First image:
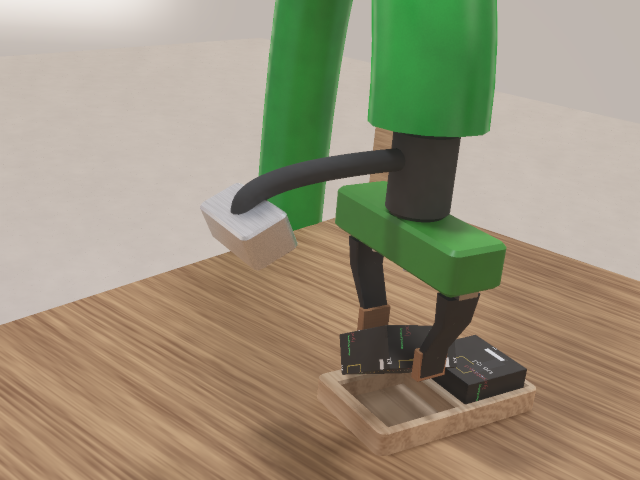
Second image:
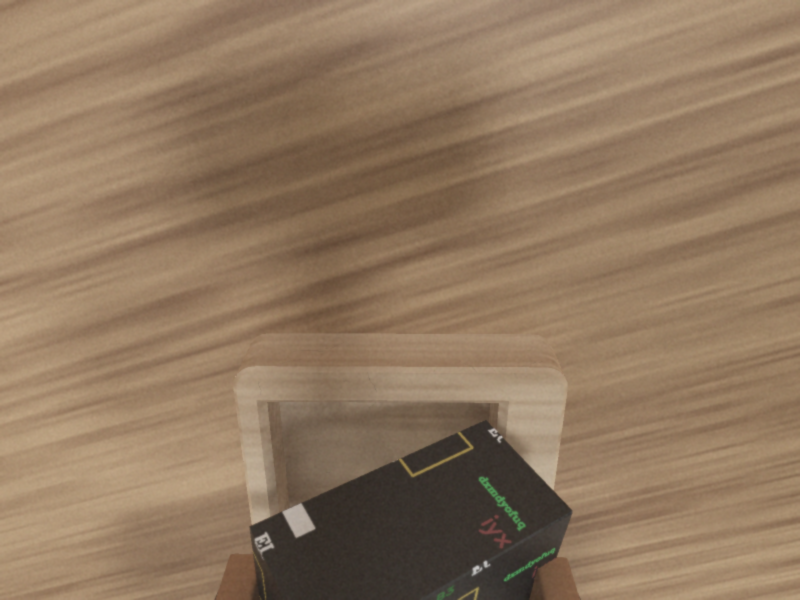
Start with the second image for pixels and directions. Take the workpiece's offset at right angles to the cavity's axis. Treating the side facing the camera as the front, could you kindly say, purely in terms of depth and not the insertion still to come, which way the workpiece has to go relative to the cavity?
Toward the back

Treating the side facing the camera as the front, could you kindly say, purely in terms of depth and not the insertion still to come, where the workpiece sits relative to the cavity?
In front of it

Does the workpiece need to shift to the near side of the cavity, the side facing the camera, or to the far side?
far

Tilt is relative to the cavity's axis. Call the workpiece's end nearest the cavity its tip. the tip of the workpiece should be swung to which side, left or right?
right

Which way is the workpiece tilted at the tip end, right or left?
Left

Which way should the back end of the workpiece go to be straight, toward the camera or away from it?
Toward the camera, by 10°.

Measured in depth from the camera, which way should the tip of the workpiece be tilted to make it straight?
Away from the camera

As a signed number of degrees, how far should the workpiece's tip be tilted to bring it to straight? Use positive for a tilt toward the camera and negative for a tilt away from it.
-10°

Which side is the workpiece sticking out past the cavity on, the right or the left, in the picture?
left

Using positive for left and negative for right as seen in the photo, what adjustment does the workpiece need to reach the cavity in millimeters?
-1.8 mm
